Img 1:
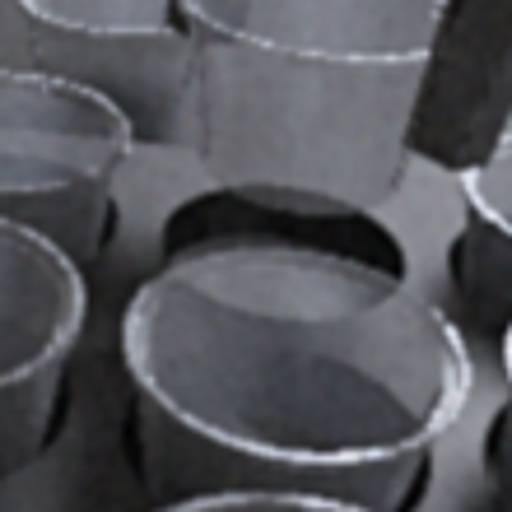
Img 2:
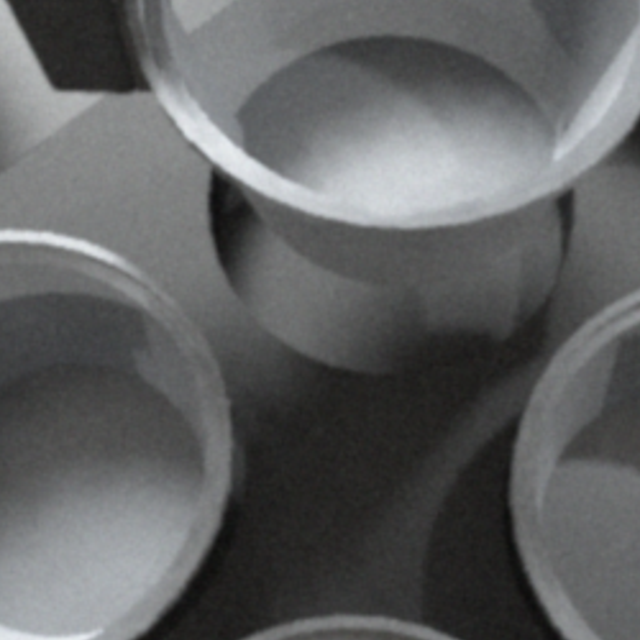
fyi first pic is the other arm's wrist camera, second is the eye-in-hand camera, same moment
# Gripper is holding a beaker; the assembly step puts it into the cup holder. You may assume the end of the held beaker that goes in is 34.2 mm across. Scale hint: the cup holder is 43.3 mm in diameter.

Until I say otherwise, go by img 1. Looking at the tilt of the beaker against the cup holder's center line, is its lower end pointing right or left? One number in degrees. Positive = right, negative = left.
0
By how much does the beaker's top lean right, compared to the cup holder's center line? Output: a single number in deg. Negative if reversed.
0
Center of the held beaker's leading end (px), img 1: (301,161)
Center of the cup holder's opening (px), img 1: (284,246)
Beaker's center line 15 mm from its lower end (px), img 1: (313,77)
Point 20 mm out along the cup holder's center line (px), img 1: (300,142)
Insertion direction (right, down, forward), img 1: [-0.01, 0.87, 0.49]
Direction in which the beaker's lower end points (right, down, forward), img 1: [-0.01, 0.87, 0.49]
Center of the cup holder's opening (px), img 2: (392,197)
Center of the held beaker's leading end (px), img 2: (399,130)
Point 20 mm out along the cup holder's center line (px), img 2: (393,116)
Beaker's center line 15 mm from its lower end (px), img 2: (401,54)
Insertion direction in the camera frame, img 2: [-0.04, 0.27, 0.96]
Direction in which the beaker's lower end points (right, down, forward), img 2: [-0.04, 0.27, 0.96]
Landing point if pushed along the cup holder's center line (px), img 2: (397,197)
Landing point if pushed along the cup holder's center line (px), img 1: (287,247)
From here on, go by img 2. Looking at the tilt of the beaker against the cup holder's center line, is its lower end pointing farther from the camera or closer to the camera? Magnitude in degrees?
0 degrees
